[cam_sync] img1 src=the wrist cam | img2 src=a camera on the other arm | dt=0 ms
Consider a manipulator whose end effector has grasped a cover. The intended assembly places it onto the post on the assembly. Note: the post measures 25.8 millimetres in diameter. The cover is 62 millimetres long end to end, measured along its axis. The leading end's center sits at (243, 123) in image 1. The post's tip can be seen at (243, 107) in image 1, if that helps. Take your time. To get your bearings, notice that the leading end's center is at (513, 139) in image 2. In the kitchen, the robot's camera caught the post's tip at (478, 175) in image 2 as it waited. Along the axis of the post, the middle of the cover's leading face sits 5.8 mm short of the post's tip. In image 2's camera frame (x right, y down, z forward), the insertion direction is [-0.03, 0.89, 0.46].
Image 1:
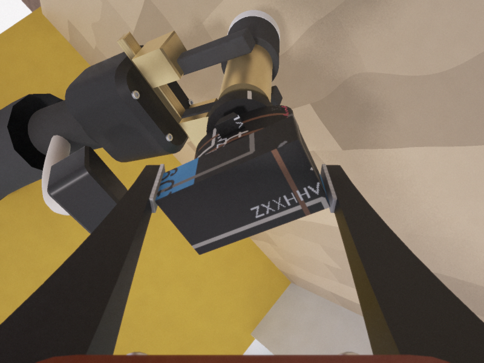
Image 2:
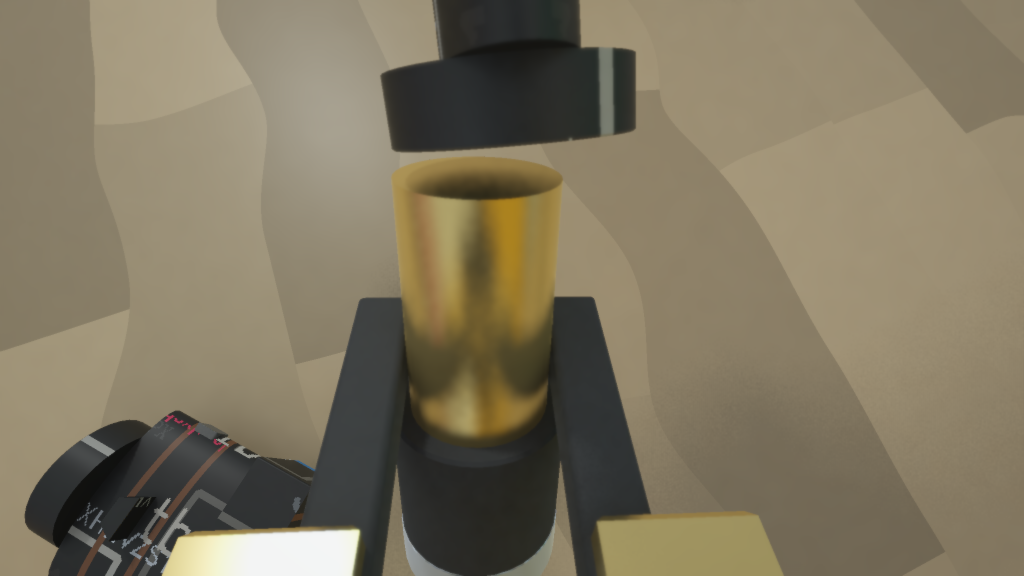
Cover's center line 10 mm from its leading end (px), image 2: (507, 63)
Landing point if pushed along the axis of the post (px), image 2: (512, 179)

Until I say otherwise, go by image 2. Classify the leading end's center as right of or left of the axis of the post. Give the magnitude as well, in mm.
5 mm right

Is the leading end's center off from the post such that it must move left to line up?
Yes
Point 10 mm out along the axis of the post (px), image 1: (242, 119)

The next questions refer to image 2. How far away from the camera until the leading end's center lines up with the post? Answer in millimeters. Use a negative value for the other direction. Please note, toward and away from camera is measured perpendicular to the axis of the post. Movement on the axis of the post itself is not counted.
+2

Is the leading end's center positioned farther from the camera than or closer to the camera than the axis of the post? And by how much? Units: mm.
2 mm closer

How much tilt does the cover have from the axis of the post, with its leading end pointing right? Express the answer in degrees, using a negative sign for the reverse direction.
+6

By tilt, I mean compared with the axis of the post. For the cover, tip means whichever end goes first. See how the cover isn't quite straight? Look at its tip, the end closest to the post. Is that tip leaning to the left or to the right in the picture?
Right
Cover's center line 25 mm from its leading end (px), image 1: (243, 150)
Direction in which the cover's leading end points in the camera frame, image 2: [0.08, 0.94, 0.33]
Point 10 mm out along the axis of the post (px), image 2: (477, 105)

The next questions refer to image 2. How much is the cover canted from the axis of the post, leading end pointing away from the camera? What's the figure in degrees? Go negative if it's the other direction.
-8

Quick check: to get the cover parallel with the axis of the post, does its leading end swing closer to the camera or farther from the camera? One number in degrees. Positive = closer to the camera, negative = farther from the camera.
-8
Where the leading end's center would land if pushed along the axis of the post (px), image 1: (244, 116)
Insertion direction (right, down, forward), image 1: [0.08, -0.70, 0.71]
